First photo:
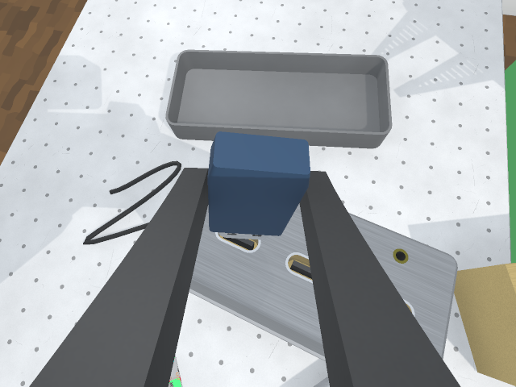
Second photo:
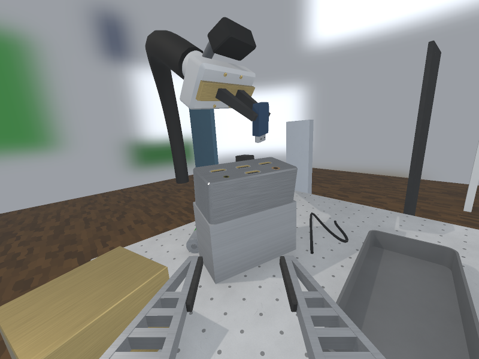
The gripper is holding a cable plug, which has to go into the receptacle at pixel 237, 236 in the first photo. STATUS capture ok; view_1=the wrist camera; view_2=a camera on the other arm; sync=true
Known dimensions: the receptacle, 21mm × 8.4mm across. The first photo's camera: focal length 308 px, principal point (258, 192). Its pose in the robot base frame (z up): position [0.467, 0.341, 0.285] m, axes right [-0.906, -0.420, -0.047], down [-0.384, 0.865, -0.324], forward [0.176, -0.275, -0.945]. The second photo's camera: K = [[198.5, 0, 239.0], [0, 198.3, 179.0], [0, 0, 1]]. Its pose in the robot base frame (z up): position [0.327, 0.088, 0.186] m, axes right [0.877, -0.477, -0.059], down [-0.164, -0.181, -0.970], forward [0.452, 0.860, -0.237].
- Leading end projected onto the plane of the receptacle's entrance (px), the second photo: (259, 162)
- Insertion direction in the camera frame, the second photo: [-0.02, 0.93, 0.37]
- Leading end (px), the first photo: (243, 229)
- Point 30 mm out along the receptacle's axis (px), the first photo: (235, 211)
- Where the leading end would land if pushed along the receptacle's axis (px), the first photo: (245, 253)
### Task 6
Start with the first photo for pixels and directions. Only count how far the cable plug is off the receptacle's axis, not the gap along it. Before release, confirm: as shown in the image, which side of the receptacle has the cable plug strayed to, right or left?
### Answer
Right
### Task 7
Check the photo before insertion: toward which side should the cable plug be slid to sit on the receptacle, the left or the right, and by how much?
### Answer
The left, 2.8 mm
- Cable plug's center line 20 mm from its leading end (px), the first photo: (249, 206)
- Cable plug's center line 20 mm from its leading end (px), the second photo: (260, 126)
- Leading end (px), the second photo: (260, 140)
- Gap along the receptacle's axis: 32.0 mm
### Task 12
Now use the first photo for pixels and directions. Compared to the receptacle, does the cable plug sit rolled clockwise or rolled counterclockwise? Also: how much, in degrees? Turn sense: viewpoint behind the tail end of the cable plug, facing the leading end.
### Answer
24° counterclockwise
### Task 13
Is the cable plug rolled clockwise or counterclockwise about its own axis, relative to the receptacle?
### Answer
Counterclockwise
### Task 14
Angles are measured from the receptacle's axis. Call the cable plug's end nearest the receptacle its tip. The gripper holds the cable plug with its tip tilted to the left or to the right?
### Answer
The tip is tilted to the left.
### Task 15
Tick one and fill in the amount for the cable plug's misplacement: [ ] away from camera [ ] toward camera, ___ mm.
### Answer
Toward camera, 8.4 mm
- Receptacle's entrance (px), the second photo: (265, 163)
